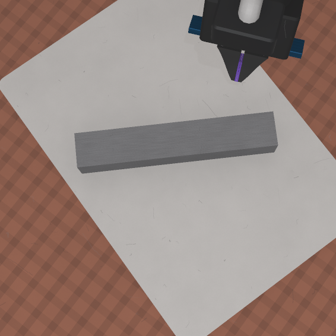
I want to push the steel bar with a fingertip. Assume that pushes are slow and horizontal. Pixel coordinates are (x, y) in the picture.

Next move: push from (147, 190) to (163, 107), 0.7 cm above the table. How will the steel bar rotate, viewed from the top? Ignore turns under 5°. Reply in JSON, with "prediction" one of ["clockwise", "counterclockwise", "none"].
{"prediction": "clockwise"}

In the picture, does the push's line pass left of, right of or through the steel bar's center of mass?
Left of it

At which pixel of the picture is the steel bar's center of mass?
(176, 143)
